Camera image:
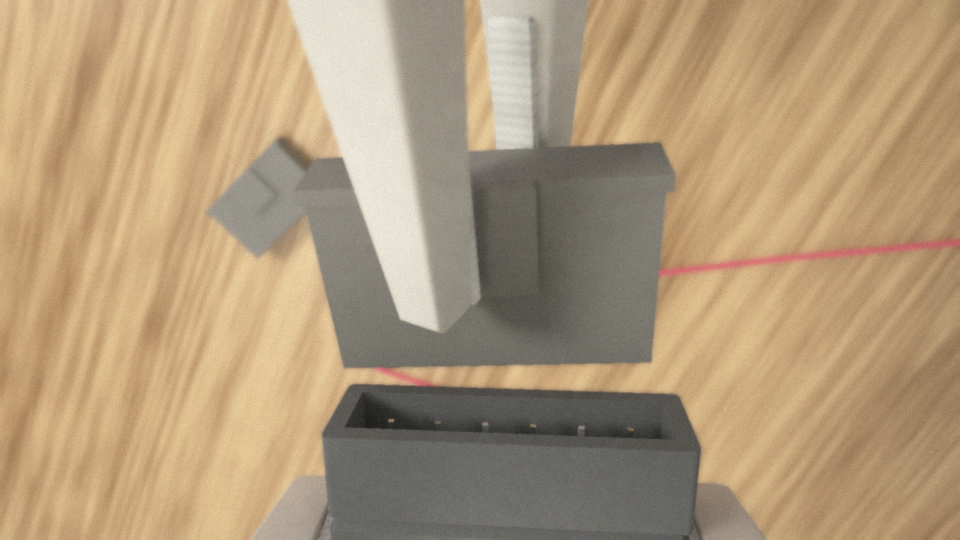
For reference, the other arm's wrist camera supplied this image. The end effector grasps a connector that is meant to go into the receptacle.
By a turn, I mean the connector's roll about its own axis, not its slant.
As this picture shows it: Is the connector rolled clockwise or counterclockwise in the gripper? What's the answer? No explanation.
counterclockwise
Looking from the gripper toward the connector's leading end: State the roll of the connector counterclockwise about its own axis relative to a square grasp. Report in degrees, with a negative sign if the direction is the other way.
+28
